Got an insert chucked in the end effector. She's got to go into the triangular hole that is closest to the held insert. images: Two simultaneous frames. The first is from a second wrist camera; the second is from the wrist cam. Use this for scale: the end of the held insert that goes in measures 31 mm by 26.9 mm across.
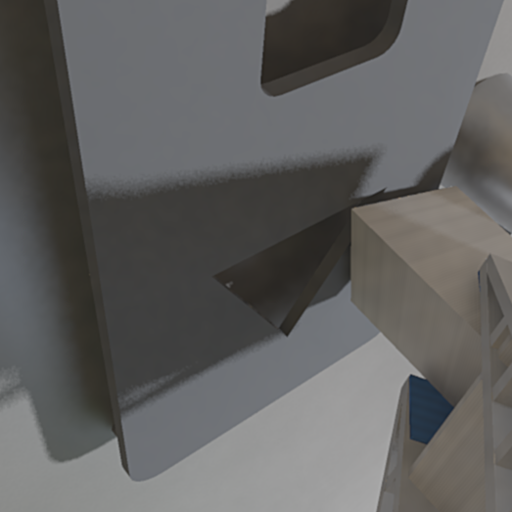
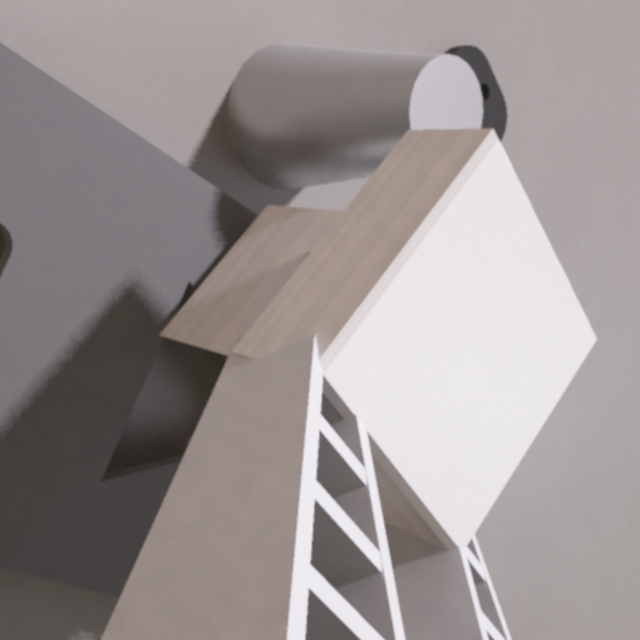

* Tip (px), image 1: (383, 230)
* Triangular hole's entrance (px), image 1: (298, 269)
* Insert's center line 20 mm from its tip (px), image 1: (455, 300)
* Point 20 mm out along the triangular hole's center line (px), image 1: (372, 346)
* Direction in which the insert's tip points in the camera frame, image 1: [-0.66, -0.68, 0.30]
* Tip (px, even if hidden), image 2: (239, 301)
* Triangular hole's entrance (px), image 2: (192, 400)
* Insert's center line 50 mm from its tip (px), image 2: (456, 349)
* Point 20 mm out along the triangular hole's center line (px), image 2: (261, 427)
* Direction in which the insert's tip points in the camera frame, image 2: [-0.63, -0.17, 0.76]
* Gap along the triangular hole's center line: 1.3 mm
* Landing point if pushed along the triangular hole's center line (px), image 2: (235, 300)
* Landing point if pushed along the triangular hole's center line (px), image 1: (379, 225)
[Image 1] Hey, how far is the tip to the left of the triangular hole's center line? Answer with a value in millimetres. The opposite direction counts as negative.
-16.1
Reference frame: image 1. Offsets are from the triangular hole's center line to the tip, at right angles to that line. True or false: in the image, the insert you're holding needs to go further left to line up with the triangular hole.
True
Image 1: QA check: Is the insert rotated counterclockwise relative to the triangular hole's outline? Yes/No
No
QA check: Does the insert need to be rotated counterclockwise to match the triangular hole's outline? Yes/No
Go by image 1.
Yes
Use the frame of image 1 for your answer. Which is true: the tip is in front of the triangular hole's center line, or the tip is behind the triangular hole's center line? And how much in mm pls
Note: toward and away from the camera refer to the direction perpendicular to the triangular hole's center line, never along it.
Behind, 11.0 mm
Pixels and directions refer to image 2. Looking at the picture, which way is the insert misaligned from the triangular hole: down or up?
Up
